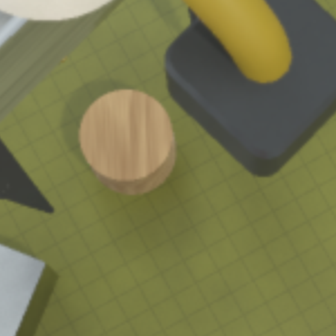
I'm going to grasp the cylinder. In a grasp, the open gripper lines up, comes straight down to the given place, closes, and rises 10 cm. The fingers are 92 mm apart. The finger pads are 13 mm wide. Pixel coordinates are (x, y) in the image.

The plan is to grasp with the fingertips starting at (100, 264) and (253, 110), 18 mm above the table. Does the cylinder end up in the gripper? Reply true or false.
false
